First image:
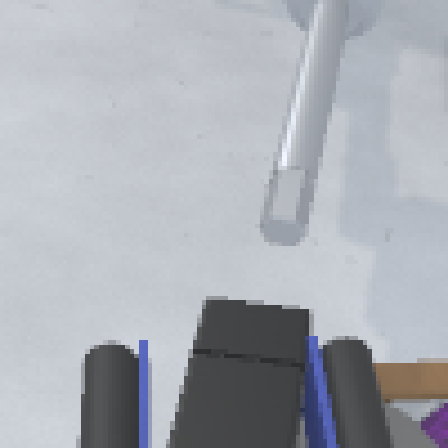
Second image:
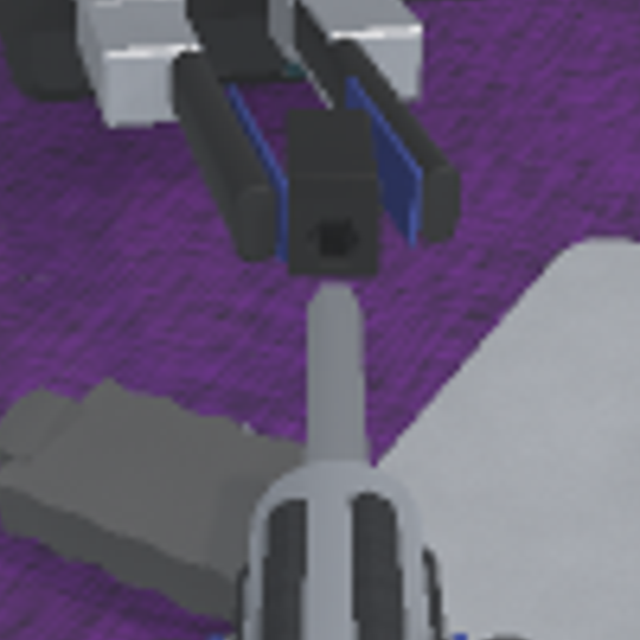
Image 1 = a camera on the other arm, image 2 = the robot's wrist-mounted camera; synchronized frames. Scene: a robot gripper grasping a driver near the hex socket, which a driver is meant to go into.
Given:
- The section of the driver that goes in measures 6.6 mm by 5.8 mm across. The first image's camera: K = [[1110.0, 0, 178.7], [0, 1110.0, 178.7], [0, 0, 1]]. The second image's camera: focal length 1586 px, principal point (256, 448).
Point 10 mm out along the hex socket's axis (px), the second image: (337, 275)
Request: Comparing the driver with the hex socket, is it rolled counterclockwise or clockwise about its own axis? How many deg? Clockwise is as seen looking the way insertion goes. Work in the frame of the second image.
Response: Unclear from this view: probably between 16.0° clockwise and 12.0° counterclockwise. I'd look again from closer, or from another side.
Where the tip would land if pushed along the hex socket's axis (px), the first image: (263, 332)
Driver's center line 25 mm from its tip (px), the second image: (335, 388)
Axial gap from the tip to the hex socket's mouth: 19.8 mm
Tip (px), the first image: (281, 233)
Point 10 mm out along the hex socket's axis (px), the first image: (266, 285)
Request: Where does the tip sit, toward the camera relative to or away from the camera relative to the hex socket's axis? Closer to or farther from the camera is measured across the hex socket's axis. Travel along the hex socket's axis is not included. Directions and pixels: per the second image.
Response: Toward
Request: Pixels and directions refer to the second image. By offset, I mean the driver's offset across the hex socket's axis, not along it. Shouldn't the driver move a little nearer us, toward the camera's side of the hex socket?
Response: No
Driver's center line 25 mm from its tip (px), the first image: (307, 118)
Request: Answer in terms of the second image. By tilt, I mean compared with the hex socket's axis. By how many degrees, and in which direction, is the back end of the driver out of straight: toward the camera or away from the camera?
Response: 6.7°, toward the camera
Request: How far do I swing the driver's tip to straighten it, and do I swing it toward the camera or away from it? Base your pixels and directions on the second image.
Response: 6.7°, toward the camera
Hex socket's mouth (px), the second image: (334, 241)
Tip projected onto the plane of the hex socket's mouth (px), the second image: (328, 233)
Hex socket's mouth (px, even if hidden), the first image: (256, 338)
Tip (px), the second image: (334, 303)
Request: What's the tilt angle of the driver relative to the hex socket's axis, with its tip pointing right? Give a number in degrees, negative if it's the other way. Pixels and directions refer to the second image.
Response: +1.4
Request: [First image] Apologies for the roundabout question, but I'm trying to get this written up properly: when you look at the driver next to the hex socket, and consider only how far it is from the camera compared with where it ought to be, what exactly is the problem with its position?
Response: It's too close to the camera
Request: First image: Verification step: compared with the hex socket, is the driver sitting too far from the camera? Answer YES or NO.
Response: NO
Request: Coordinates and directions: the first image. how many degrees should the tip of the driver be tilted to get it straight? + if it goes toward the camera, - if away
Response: +6.7°
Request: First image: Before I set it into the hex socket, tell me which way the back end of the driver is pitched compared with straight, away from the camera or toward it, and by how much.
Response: Toward the camera by 6.7°
